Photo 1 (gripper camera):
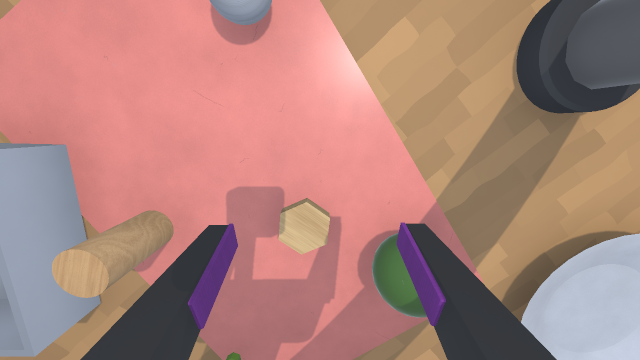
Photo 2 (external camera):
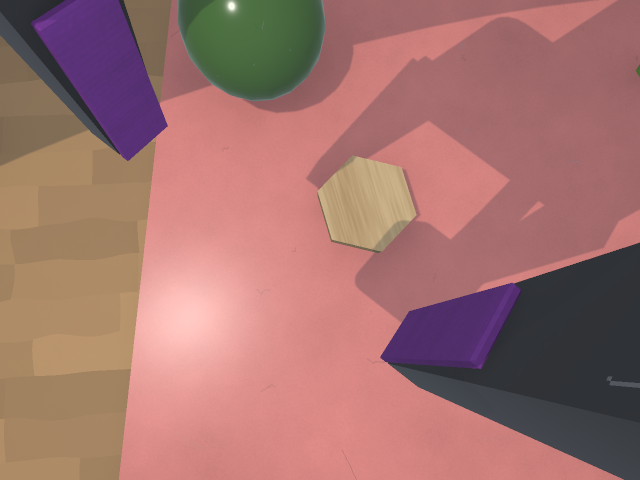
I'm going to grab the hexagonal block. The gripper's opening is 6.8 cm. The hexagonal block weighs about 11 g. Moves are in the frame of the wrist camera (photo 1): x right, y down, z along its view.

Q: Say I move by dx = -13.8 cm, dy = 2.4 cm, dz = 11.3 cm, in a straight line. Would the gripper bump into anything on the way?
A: Yes.

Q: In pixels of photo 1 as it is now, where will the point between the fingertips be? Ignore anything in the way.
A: [167, 231]
